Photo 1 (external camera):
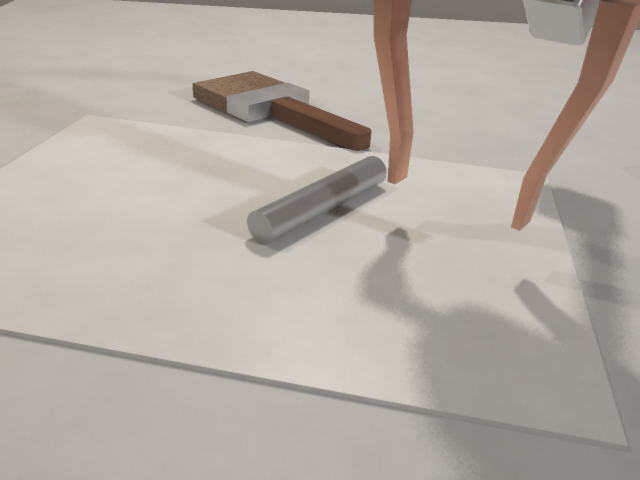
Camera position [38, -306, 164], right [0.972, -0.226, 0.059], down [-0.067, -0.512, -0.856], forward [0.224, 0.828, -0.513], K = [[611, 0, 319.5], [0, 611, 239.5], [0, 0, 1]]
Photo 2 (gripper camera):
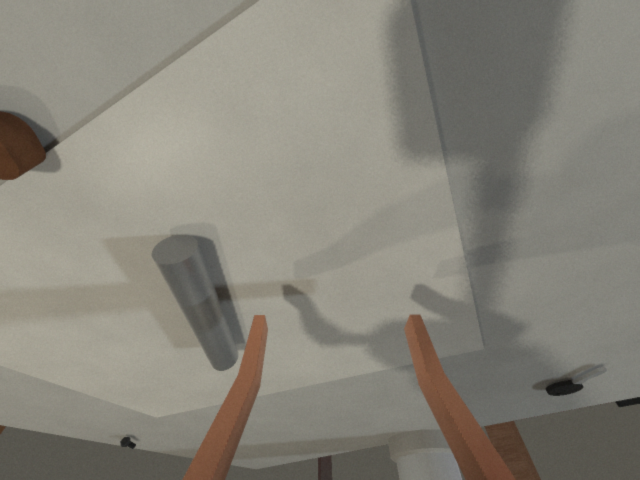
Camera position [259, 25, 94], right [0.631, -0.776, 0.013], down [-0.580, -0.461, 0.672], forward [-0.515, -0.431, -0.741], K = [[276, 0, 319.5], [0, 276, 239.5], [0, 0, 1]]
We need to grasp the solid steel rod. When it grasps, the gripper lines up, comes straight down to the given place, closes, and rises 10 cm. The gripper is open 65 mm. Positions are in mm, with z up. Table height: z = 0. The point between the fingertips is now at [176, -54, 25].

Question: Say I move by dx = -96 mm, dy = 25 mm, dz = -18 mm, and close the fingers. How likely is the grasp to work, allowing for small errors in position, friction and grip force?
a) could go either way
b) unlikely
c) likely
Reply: c

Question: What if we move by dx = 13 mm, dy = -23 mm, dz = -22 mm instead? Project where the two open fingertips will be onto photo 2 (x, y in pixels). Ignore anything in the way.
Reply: [322, 288] and [443, 288]

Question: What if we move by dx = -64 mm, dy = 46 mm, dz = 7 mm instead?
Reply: [114, 358] and [247, 357]

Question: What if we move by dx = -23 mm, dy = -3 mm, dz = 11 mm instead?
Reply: [243, 365] and [378, 364]

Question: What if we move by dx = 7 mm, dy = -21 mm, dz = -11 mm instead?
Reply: [313, 311] and [439, 310]
